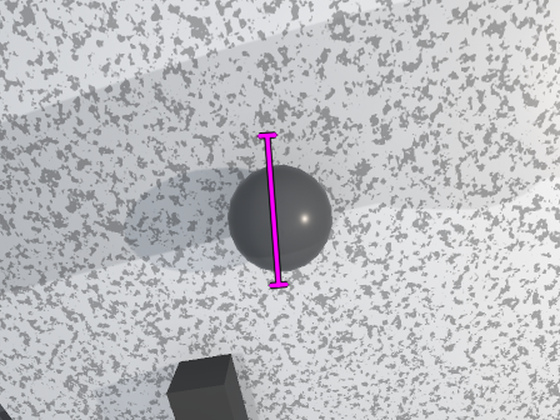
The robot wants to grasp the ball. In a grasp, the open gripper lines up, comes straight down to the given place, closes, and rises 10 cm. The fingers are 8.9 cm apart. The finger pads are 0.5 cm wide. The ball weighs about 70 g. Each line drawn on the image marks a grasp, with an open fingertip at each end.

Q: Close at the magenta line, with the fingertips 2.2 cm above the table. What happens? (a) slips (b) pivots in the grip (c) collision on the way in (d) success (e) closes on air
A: d
